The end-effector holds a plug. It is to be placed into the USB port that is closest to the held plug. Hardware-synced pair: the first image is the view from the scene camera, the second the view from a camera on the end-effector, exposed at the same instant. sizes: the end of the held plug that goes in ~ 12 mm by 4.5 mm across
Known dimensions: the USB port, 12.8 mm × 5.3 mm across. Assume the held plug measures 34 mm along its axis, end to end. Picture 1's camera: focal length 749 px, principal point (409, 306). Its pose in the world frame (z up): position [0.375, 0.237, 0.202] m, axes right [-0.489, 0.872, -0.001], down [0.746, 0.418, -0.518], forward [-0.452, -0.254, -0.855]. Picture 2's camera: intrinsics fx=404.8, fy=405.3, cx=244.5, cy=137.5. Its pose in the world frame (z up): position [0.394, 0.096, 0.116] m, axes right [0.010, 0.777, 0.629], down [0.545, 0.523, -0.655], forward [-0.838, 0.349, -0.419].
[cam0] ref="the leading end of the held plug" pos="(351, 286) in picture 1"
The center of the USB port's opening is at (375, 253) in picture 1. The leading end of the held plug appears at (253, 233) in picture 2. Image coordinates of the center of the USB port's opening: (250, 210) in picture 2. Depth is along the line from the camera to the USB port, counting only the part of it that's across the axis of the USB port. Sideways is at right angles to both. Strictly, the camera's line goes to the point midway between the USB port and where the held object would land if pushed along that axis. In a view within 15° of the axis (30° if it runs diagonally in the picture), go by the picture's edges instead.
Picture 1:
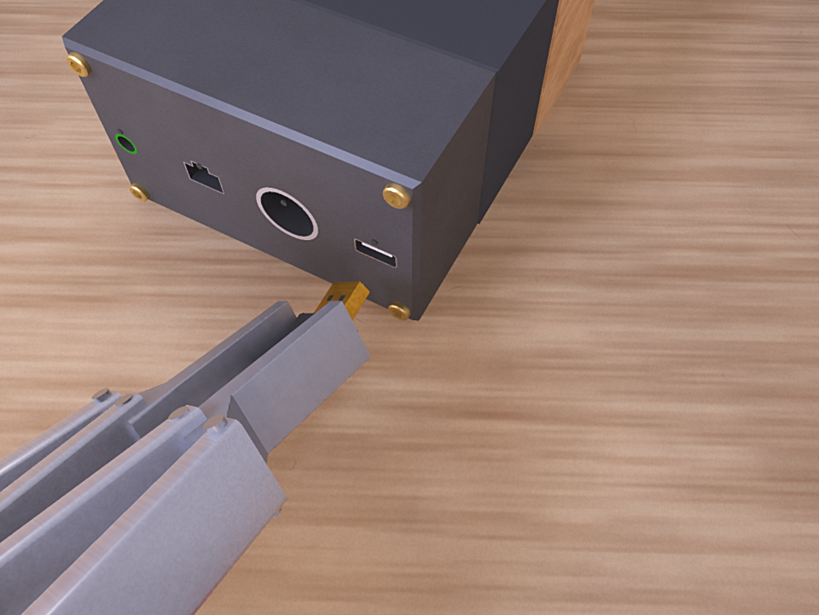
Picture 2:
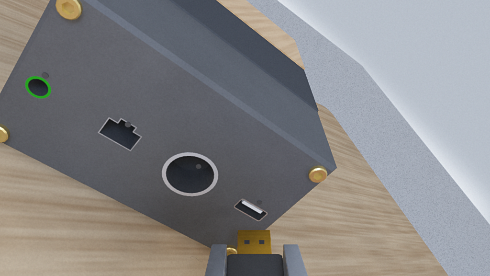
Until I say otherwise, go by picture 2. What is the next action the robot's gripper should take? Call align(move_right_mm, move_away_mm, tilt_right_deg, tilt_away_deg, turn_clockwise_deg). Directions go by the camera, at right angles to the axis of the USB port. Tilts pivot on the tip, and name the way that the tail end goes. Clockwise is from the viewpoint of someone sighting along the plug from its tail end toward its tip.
align(-0.6, 0.7, 2, -3, 39)
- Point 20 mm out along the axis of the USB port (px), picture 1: (339, 307)
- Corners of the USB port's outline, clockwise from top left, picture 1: (355, 239), (395, 256), (395, 267), (356, 250)
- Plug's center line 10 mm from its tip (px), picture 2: (254, 255)
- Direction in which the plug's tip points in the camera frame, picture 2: [0.00, -0.60, 0.80]
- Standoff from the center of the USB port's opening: 13 mm
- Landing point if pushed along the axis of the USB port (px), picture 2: (252, 208)
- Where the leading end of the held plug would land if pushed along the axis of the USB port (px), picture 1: (375, 251)
